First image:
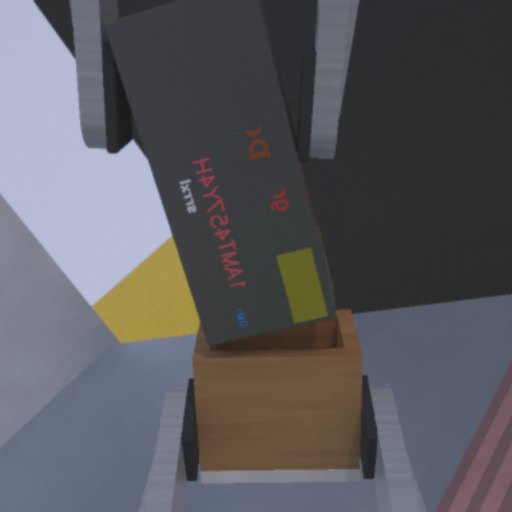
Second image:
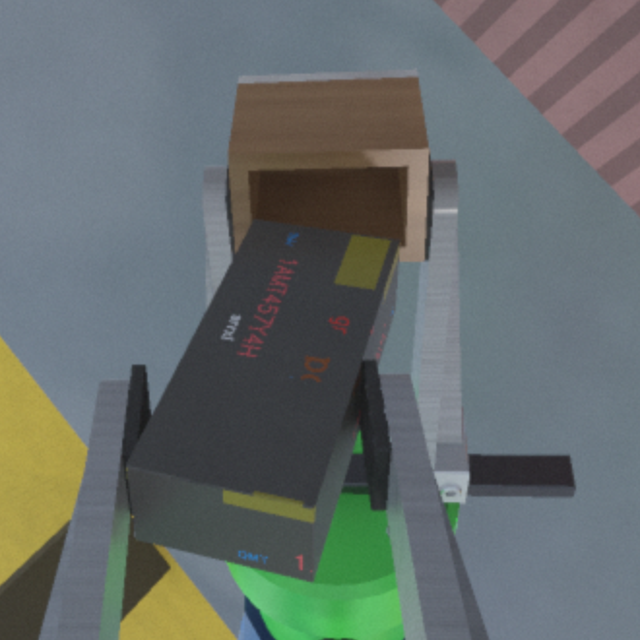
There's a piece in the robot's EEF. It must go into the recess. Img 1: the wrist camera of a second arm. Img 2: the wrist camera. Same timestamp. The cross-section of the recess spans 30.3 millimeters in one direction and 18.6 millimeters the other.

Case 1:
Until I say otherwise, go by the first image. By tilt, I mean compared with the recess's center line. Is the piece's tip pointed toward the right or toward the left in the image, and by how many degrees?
Toward the right, 13°
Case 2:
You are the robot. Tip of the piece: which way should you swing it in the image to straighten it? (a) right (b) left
b
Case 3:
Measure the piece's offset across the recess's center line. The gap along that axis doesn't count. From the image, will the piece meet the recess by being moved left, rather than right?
No
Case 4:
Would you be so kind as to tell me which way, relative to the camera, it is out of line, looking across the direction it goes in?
Toward the camera
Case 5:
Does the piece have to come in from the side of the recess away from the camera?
No
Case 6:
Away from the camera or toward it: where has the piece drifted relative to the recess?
Toward it
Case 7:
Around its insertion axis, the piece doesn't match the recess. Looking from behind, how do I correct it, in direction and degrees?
Counter-clockwise by 2°
